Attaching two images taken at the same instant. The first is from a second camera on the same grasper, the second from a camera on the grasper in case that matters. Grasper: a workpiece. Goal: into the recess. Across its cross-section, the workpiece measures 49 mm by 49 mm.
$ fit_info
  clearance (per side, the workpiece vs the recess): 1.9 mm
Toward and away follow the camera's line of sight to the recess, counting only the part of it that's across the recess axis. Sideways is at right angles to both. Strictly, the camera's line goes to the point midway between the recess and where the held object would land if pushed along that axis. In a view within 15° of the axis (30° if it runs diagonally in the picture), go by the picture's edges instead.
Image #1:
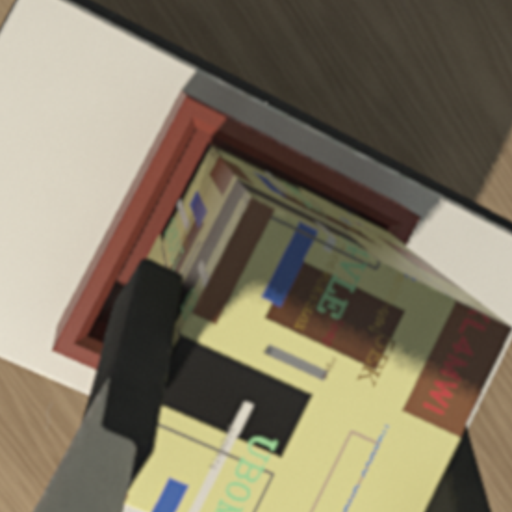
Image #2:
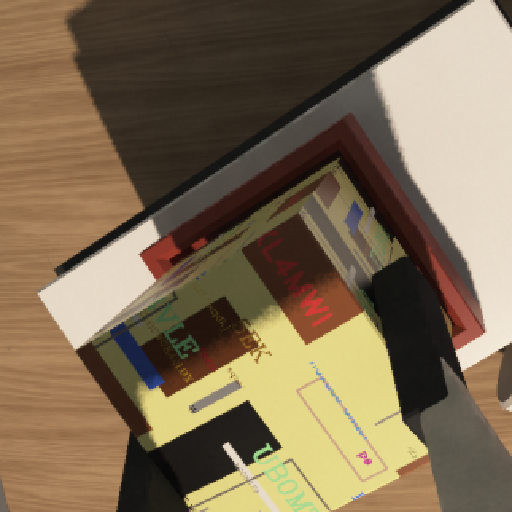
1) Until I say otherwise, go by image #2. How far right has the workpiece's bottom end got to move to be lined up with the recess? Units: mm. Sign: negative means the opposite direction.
-1
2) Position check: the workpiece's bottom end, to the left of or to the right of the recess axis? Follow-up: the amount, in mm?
right, 1 mm
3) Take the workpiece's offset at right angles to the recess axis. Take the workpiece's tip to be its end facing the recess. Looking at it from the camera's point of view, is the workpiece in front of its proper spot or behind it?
front
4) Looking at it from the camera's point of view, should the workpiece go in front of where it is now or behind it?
behind
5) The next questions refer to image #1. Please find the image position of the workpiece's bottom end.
[251, 283]
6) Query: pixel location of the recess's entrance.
[244, 281]
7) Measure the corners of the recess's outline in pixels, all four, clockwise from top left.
[196, 127], [392, 227], [290, 430], [85, 339]
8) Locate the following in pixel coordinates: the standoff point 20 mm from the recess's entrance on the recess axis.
[257, 309]
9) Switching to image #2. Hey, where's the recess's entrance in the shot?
[308, 296]
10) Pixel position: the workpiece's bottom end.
[313, 291]
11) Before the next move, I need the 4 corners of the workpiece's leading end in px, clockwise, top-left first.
[180, 259], [341, 155], [450, 320], [287, 413]
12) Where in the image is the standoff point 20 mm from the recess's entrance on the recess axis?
[295, 322]
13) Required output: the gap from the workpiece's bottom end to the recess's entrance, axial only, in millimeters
0 mm
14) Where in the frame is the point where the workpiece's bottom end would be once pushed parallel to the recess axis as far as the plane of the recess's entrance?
[313, 291]
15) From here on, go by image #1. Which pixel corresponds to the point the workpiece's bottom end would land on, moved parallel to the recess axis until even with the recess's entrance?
[251, 283]
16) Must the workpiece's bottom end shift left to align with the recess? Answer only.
yes
